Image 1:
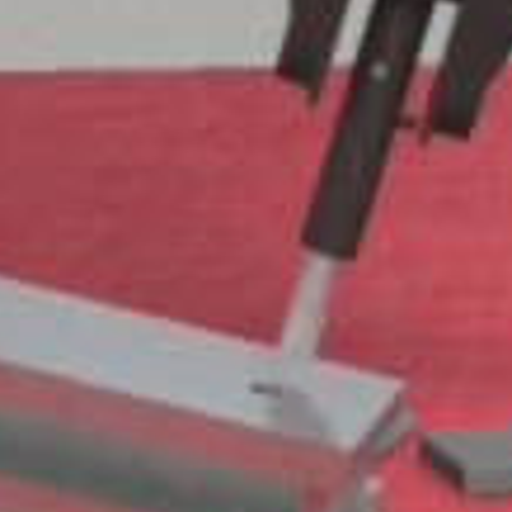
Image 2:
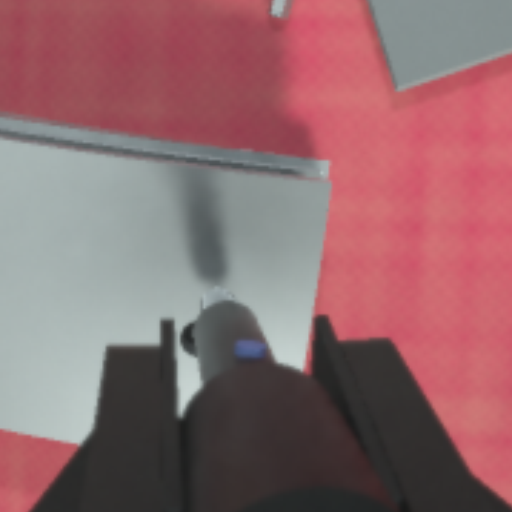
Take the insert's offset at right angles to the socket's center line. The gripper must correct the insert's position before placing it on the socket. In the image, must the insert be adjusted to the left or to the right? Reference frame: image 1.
To the left
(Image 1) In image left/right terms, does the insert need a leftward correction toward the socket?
Yes
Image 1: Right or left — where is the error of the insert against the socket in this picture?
Right
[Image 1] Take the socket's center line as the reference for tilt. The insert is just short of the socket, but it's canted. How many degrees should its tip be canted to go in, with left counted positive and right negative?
-6°
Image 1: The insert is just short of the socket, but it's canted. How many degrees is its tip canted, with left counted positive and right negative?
+6°
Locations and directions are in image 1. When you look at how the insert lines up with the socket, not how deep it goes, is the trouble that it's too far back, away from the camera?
Yes
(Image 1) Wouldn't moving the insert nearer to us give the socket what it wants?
Yes
